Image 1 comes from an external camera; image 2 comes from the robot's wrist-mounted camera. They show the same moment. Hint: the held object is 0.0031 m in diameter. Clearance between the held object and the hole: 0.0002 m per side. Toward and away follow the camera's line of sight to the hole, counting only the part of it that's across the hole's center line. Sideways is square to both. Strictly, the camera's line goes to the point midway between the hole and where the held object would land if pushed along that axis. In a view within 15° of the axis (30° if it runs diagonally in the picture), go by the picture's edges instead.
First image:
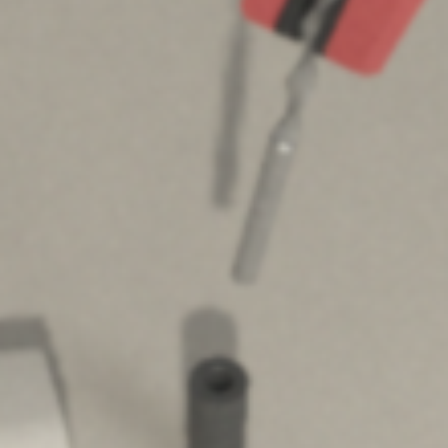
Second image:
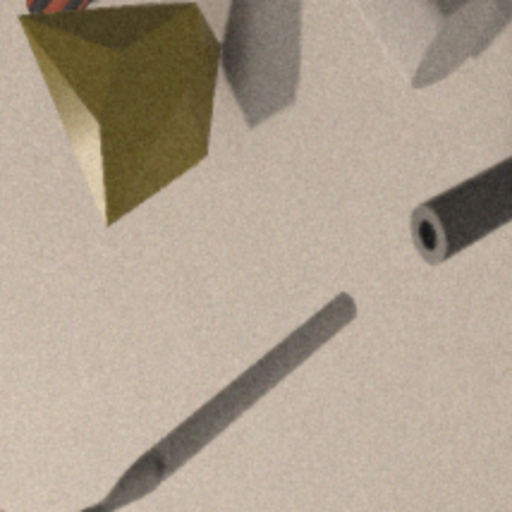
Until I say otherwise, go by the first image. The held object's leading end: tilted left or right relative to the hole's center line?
left
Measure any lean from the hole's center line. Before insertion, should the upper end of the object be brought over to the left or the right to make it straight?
left
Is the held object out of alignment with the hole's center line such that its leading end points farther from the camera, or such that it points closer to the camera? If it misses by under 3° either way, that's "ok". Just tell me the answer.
ok
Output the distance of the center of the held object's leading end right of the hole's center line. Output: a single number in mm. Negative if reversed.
2
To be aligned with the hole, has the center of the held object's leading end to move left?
yes
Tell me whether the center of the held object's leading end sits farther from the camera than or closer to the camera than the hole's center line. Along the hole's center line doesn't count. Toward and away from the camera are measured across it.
farther
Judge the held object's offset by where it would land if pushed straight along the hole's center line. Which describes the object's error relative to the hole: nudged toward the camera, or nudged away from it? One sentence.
It's nudged away from the camera.
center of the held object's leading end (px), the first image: (243, 277)
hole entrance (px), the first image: (219, 380)
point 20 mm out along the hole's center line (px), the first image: (223, 267)
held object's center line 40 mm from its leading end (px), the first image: (319, 18)
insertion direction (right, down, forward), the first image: [-0.01, 0.59, 0.81]
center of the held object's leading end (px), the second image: (349, 303)
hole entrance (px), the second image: (427, 234)
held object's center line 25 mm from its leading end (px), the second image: (134, 483)
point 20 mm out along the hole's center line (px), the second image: (287, 314)
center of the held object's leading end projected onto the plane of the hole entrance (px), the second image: (448, 245)
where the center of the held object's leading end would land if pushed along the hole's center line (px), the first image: (239, 359)
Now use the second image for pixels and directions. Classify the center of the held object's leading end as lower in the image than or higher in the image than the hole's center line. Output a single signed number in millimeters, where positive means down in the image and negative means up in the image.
2
